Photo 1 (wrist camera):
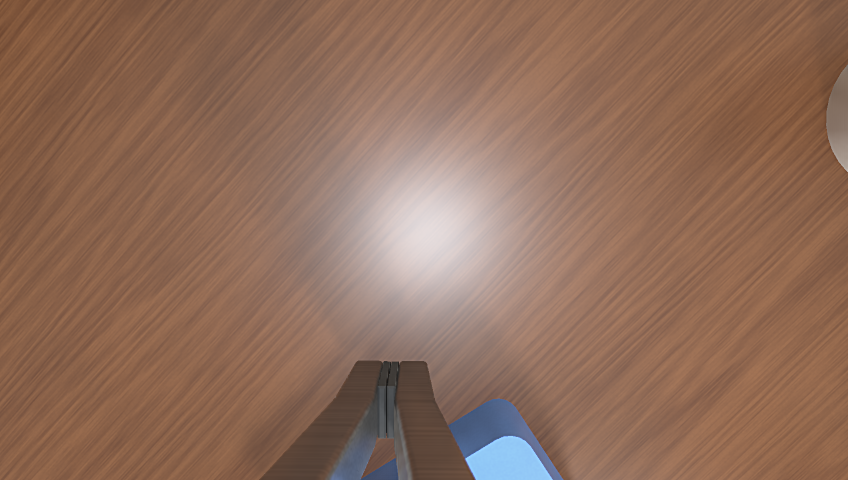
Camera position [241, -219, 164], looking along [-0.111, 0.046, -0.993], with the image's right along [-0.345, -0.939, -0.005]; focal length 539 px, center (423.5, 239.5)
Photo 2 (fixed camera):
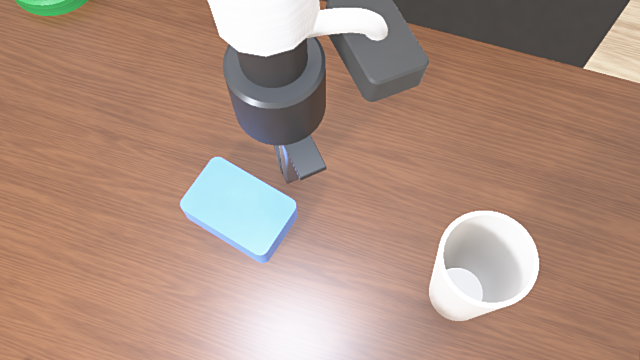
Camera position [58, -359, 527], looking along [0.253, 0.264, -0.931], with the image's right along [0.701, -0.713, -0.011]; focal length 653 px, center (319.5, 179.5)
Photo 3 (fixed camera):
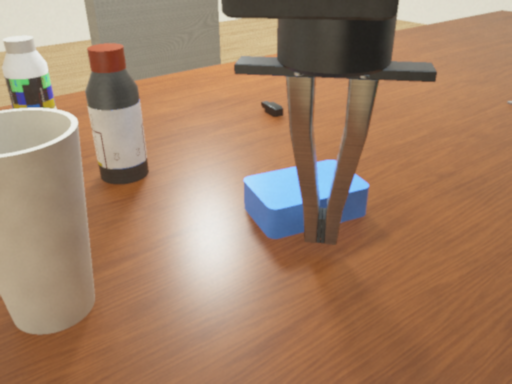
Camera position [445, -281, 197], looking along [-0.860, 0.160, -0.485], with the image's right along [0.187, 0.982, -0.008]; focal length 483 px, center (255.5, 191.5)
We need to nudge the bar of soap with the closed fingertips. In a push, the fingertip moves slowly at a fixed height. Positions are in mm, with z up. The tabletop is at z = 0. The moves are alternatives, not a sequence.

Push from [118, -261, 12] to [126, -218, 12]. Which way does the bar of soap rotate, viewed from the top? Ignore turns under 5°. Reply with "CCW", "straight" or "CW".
straight

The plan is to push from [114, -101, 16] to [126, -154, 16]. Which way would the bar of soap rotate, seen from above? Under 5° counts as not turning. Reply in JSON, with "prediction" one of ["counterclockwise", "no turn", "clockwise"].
{"prediction": "no turn"}
